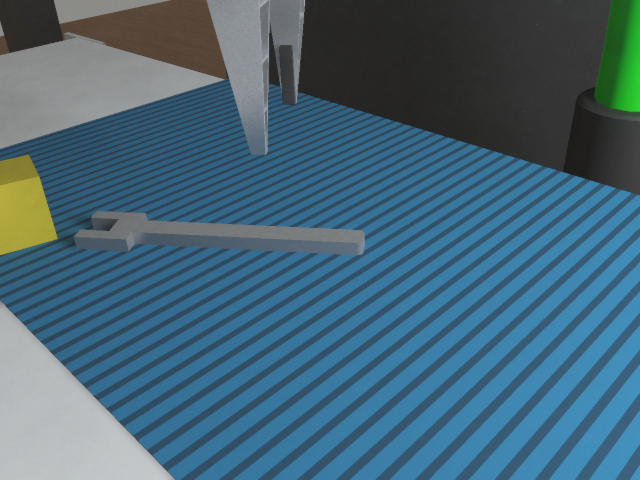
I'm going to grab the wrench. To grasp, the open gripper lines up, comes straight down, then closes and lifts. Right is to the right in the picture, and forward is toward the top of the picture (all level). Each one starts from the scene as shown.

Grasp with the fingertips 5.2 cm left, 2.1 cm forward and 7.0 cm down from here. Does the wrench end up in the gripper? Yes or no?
No

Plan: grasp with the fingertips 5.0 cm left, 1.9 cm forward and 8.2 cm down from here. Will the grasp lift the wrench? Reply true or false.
true

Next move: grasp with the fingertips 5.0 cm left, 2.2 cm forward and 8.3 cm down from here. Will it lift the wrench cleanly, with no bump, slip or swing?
Yes

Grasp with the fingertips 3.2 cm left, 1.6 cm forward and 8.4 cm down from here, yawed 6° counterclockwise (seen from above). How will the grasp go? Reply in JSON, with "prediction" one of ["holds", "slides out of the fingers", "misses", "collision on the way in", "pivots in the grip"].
{"prediction": "holds"}

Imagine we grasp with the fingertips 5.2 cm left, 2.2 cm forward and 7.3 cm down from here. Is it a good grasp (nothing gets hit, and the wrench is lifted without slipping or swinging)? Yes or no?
No

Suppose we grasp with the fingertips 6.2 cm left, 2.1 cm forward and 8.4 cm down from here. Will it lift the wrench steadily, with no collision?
Yes.

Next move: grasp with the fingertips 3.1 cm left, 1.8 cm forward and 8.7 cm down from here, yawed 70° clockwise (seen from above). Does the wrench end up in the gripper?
No

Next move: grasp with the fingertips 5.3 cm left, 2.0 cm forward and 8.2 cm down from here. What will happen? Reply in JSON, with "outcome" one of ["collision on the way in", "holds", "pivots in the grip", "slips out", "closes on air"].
{"outcome": "holds"}

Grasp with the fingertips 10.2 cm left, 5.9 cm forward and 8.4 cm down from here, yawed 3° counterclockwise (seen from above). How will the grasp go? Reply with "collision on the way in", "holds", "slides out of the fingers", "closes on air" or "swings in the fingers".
collision on the way in
